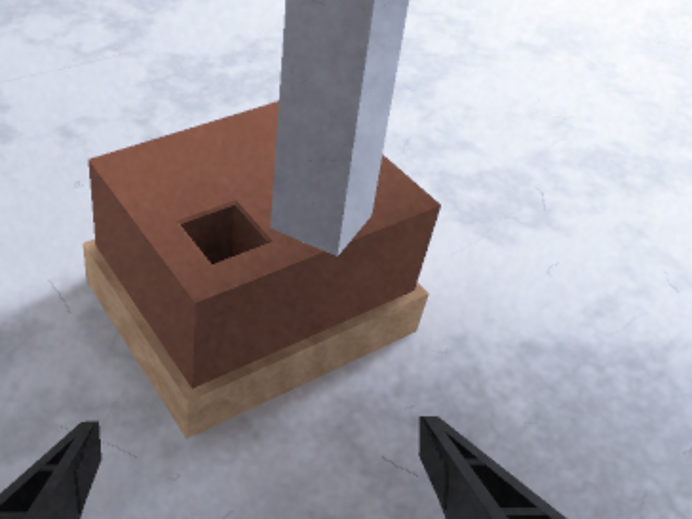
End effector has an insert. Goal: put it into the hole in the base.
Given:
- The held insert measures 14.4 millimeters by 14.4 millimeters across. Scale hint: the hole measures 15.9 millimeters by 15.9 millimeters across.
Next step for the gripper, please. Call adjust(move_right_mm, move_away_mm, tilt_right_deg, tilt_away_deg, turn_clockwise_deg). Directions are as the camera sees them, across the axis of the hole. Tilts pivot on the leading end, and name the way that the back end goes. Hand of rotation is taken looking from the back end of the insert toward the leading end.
adjust(-20.6, 26.8, 2, -2, 26)

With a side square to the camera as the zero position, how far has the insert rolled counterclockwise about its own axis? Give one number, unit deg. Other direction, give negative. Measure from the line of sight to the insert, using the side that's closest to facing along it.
-24
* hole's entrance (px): (224, 231)
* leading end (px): (321, 224)
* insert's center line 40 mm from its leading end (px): (344, 33)
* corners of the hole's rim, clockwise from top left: (180, 222), (235, 202), (269, 240), (212, 262)
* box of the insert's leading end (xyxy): [274, 195, 367, 255]
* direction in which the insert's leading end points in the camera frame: [0.00, 0.74, 0.68]
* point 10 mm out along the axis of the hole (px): (226, 200)
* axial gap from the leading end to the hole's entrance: 29.5 mm
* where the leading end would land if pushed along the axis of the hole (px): (303, 323)
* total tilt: 3 deg
